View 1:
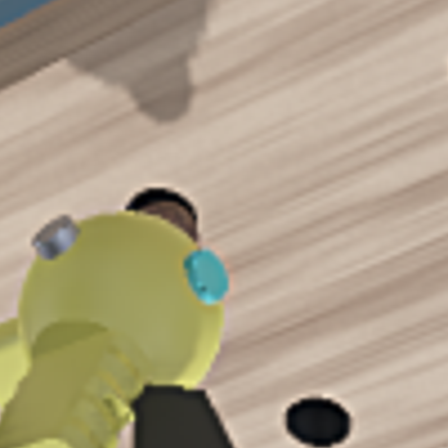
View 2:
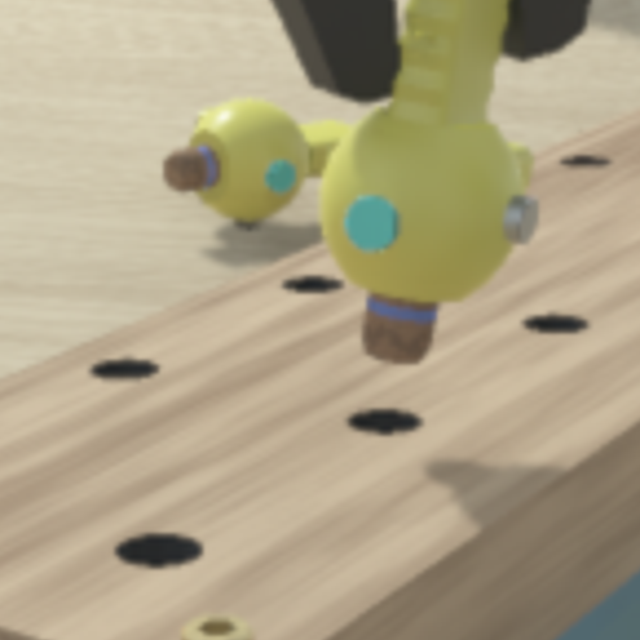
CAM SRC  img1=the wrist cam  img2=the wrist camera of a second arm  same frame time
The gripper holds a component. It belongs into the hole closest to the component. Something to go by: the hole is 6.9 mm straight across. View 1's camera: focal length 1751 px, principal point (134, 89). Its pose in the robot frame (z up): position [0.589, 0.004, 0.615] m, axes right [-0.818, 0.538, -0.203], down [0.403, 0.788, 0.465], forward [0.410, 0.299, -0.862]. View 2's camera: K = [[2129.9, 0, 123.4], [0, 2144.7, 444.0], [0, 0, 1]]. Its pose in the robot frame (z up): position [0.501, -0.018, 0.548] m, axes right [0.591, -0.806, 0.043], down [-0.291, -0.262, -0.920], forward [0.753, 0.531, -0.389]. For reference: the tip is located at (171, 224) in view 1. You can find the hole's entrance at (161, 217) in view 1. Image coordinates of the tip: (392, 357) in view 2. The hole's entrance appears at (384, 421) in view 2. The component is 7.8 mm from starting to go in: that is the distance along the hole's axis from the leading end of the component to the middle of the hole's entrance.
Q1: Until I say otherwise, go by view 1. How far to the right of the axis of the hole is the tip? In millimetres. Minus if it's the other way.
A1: 1.0
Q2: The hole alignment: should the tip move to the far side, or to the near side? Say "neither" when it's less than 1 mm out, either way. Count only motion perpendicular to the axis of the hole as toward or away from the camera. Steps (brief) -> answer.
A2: View 1: tip at (171, 224), hole at (161, 217)
View 2: tip at (392, 357), hole at (384, 421)
Let g be the gap along the axis, d the offset away from view 1's camera, and s the offset to the right in view 1
s ≈ 1.0 mm
In view 1 it looks 0.4 mm out along the axis: 0.61 g + 0.79 d = 0.4
In view 2 it looks 5.5 mm out along the axis: 0.94 g + 0.32 d - 0.09 s = 5.5
Solving: g = 7.8 mm, d = -5.5 mm
So: Far side
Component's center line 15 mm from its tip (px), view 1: (113, 327)
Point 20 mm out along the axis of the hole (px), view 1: (128, 356)
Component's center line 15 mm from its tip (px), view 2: (424, 184)
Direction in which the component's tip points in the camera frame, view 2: [-0.14, 0.95, 0.28]
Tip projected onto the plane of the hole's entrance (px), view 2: (391, 443)
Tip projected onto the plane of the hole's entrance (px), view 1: (182, 174)
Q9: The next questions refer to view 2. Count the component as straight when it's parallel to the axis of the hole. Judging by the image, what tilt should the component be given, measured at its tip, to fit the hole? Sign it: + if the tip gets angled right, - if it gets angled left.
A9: 9°
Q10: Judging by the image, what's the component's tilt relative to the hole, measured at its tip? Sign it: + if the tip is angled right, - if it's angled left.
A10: -9°
